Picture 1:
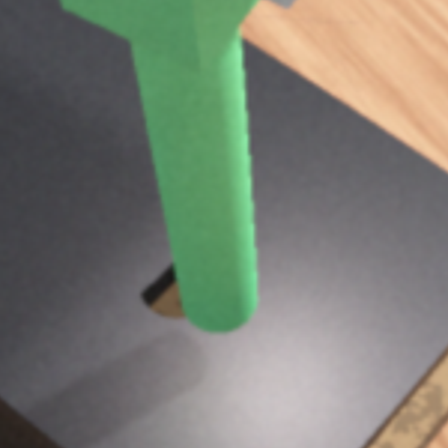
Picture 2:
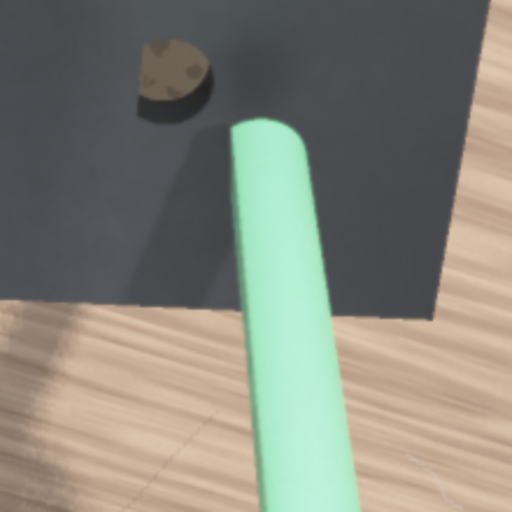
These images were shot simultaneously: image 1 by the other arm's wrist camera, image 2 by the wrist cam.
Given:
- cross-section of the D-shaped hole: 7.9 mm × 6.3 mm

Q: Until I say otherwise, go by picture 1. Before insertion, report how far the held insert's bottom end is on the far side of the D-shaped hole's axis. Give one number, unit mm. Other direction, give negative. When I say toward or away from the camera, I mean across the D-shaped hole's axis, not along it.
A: -6.0

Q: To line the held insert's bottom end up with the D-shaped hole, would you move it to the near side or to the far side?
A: Far side

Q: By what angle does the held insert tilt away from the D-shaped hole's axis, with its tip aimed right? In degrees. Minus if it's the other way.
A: 6.5

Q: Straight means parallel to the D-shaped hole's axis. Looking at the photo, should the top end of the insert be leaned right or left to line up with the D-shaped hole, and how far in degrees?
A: Right, 6.5°

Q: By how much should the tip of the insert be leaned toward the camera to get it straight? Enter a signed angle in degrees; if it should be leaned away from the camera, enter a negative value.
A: 7.7°

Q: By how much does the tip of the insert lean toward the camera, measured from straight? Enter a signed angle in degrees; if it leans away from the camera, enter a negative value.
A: -7.7°

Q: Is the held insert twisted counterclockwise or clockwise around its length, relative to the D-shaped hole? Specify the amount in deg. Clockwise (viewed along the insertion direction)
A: Counterclockwise, 6.3°

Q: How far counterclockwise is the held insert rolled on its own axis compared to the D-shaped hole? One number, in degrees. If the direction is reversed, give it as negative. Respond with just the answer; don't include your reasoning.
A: 6.3
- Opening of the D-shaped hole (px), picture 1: (176, 287)
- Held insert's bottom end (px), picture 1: (219, 298)
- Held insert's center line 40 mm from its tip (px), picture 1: (188, 66)
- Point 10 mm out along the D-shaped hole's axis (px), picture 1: (180, 234)
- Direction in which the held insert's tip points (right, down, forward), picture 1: [0.10, 0.31, 0.95]
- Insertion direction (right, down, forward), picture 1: [-0.02, 0.42, 0.91]
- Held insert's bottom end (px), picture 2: (258, 158)
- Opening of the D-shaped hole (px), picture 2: (167, 82)
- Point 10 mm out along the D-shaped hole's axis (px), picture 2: (174, 135)
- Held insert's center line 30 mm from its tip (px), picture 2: (289, 434)
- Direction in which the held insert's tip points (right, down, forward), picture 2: [-0.03, -0.54, 0.84]
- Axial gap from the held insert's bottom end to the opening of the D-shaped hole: 8.4 mm
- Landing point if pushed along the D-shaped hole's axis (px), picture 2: (247, 113)
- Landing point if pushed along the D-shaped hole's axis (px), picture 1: (213, 340)

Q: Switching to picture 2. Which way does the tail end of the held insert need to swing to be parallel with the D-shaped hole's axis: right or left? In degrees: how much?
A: Right, 3.6°
